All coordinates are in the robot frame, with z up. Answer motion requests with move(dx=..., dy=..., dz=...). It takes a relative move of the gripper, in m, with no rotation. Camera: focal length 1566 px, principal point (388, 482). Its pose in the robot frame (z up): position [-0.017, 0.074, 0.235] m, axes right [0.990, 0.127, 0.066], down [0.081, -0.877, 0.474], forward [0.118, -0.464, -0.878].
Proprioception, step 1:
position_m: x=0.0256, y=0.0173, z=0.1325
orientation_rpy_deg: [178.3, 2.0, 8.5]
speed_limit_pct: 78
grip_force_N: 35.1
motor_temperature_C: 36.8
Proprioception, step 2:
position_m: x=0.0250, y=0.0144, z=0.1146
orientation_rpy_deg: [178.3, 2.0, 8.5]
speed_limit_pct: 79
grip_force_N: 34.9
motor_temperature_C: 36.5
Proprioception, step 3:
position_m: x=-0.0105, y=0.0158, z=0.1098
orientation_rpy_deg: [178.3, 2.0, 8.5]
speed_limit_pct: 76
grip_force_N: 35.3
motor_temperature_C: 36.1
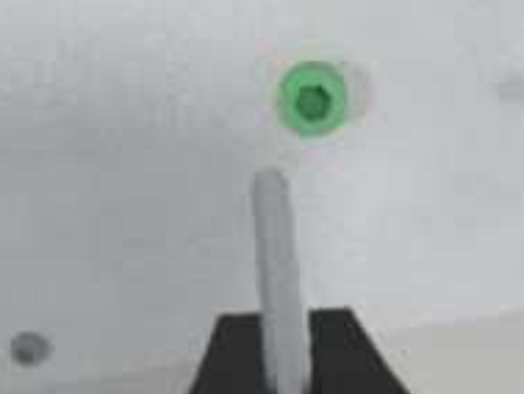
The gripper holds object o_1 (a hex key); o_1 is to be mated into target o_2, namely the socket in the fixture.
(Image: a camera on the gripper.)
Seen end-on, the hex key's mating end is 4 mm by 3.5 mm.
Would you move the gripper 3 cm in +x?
move(dx=0.0300, dy=0.0000, dz=0.0000)
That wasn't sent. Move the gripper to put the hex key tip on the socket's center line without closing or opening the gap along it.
move(dx=0.0051, dy=0.0022, dz=0.0000)
